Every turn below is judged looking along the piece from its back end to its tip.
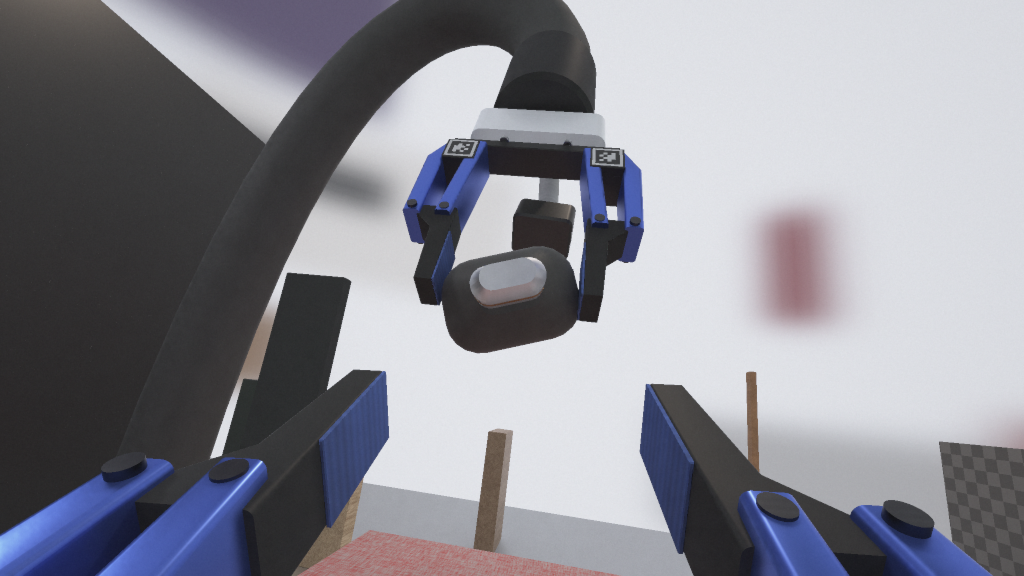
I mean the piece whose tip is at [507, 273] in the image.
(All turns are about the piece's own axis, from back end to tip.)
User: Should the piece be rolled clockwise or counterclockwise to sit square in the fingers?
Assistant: Counterclockwise
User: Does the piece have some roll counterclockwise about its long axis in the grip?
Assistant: No
